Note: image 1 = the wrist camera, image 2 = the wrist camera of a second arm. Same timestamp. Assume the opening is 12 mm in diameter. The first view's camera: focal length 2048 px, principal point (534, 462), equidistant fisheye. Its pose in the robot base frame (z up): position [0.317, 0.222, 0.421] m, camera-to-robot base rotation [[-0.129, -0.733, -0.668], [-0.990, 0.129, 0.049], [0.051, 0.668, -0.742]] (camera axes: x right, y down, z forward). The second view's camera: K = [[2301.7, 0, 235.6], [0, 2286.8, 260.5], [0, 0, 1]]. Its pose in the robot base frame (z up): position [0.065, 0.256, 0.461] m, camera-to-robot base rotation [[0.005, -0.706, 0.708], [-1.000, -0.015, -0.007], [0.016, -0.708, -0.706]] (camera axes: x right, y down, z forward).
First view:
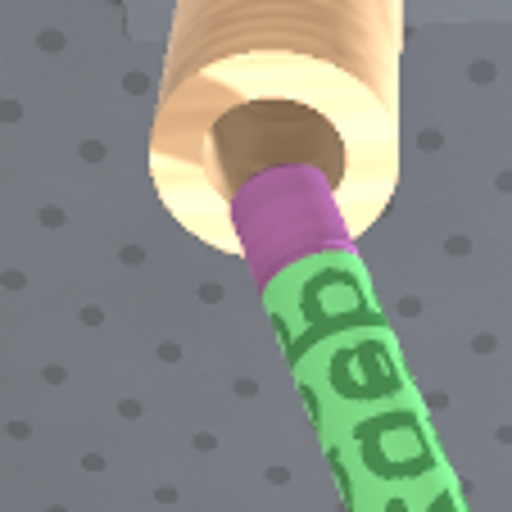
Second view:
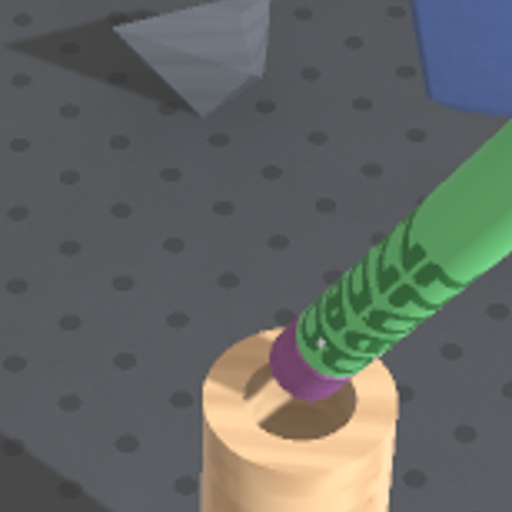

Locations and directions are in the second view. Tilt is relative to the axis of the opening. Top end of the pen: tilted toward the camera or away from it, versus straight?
Toward
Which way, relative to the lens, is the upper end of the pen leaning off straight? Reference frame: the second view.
Toward the lens
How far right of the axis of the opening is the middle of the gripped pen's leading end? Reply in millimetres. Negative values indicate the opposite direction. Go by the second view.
+0.3
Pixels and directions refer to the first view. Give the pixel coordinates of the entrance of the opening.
(274, 159)
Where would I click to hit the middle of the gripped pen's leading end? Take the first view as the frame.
(273, 188)
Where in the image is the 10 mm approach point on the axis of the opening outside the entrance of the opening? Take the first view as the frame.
(267, 229)
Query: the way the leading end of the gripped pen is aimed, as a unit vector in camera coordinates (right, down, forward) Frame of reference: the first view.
[-0.38, -0.84, 0.39]
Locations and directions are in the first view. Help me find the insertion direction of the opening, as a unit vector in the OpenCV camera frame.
[-0.05, -0.67, 0.74]
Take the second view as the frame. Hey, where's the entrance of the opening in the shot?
(300, 397)
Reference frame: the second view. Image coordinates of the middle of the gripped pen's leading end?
(304, 364)
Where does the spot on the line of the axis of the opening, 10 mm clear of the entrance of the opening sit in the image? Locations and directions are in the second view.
(303, 333)
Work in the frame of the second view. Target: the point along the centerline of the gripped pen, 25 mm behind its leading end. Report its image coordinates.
(391, 290)
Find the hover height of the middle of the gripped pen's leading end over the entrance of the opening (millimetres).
4.8
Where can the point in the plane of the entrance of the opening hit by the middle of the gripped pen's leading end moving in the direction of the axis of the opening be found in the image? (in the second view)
(302, 395)
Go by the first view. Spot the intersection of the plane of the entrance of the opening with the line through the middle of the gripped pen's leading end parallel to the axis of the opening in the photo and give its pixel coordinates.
(276, 155)
